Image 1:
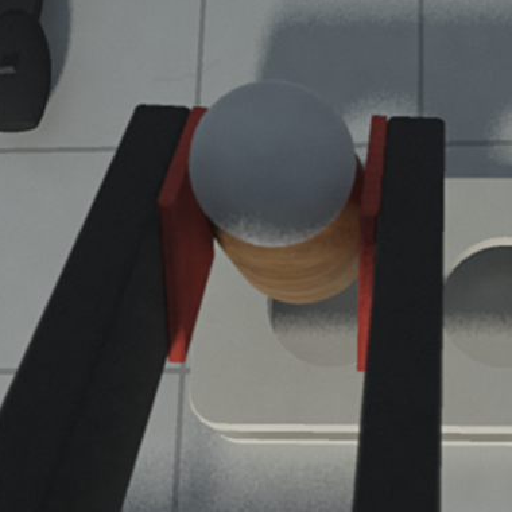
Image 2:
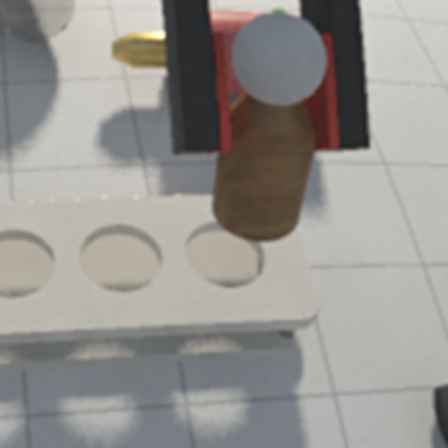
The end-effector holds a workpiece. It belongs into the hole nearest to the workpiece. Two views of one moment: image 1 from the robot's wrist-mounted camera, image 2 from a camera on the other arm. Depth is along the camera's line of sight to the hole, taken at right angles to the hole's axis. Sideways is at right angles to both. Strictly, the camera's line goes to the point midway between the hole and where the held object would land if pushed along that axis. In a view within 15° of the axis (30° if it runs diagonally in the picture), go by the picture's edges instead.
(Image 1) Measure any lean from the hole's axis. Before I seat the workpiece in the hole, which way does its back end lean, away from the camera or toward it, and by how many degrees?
Toward the camera, by 7 degrees.
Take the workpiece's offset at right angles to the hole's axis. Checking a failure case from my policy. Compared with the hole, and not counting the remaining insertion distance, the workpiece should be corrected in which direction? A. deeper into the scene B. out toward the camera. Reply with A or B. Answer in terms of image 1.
B
